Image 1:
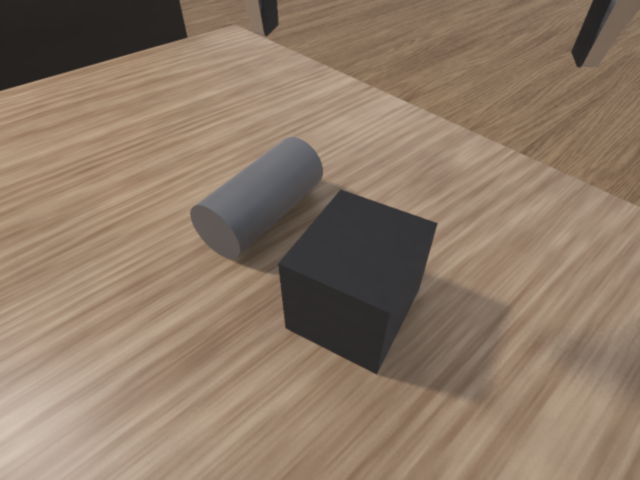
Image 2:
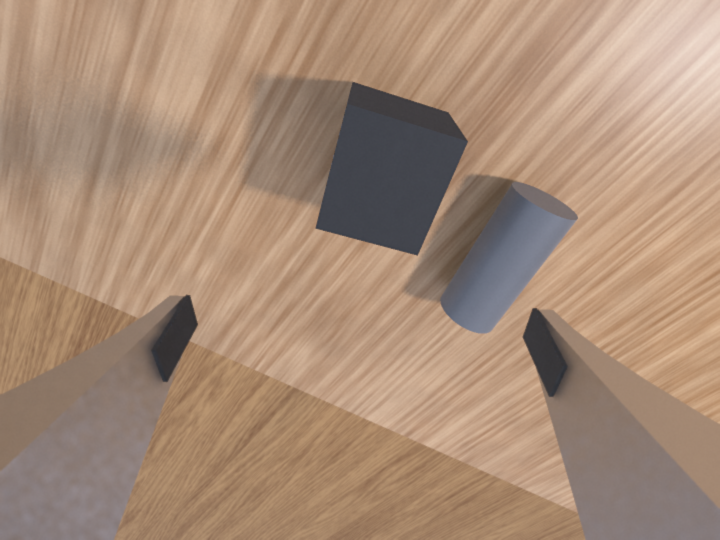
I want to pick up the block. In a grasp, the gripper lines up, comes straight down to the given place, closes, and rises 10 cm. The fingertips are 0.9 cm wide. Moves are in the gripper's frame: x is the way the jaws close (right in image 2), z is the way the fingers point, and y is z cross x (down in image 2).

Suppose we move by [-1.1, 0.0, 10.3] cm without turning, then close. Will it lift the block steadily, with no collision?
No.

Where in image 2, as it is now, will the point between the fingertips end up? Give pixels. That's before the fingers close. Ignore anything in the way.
[340, 161]

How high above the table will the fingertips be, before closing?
1.8 cm
